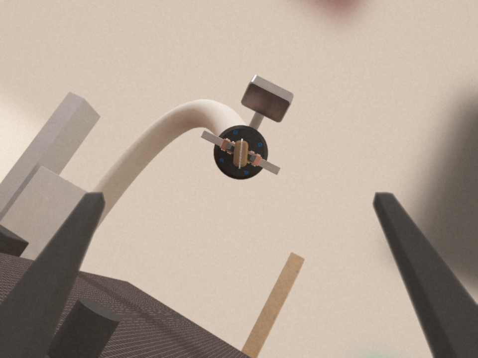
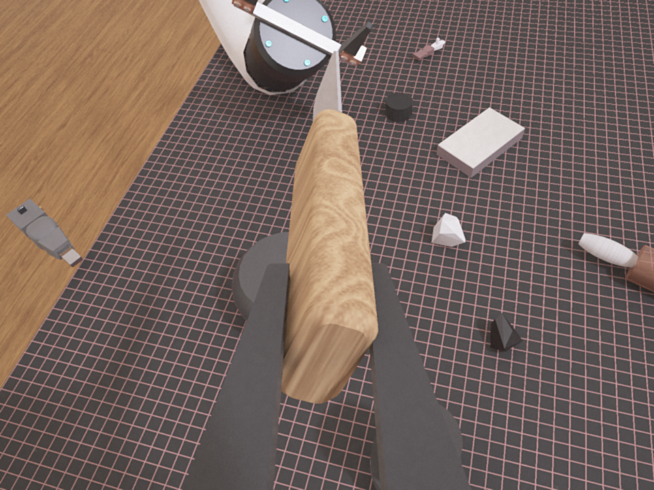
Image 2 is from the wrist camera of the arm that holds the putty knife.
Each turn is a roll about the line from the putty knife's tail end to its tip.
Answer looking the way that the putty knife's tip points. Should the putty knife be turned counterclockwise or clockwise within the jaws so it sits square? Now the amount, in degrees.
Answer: counterclockwise, 21°
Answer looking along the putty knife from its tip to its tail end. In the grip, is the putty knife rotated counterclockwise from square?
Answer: yes
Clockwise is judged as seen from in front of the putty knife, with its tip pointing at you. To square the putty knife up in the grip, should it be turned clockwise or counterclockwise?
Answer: clockwise
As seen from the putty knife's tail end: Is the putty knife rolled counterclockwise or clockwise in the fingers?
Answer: clockwise
